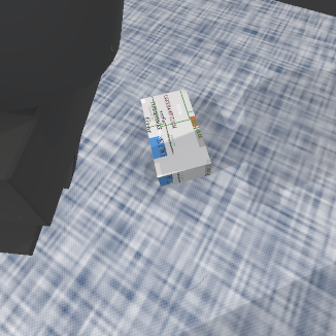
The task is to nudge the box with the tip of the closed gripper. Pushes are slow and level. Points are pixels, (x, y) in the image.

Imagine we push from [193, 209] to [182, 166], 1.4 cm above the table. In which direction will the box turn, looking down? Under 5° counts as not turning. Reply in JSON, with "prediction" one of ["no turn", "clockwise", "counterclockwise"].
{"prediction": "no turn"}
